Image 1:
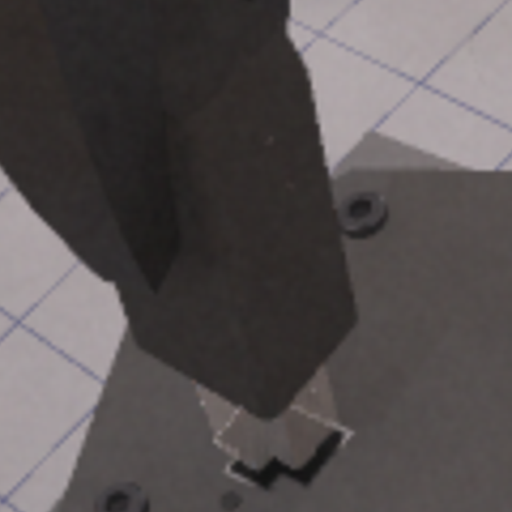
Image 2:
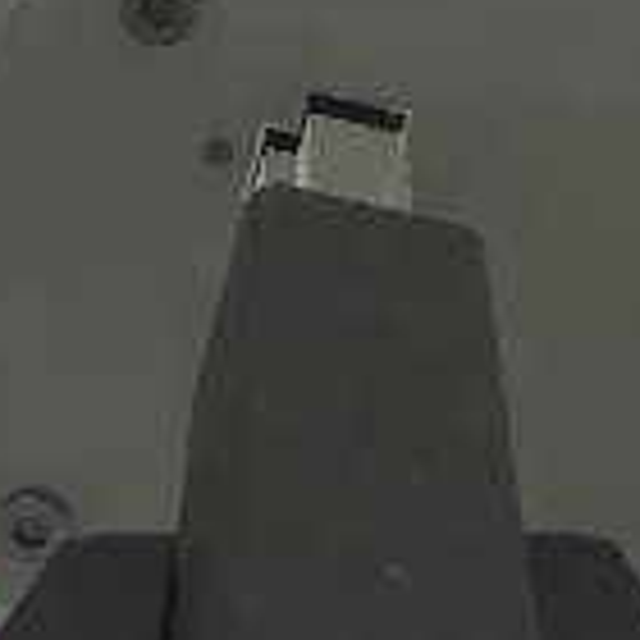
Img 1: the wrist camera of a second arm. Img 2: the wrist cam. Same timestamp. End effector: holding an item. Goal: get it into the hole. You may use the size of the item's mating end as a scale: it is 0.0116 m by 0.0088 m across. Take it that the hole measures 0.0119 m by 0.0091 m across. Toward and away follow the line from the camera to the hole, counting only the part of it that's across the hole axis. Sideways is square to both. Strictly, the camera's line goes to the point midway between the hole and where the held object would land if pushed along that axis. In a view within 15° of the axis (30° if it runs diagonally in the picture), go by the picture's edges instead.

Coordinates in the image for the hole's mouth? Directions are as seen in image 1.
[281, 437]
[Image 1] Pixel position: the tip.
[272, 420]
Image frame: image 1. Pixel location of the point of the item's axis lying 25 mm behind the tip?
[227, 264]
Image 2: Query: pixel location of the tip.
[336, 195]
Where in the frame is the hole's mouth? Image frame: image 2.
[336, 181]
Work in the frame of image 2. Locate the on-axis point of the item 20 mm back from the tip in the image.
[335, 369]
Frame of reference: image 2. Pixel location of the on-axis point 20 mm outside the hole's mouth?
[336, 301]
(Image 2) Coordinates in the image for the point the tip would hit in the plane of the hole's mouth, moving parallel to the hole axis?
[336, 180]
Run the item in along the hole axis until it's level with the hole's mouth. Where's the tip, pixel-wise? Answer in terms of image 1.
[280, 437]
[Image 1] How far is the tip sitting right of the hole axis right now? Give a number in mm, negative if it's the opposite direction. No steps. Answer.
0.0
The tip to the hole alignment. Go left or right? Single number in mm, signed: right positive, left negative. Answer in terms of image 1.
0.0
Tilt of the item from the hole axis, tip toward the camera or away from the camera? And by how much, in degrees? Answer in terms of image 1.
6.4° away
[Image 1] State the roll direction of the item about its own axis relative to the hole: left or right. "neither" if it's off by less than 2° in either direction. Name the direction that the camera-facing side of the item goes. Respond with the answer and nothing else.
neither
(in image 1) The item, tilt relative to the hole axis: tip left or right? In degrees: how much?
6.1° left
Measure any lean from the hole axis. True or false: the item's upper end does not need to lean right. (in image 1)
true
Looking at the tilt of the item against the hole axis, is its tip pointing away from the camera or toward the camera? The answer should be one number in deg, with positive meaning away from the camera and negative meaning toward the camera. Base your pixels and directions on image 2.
-8.9
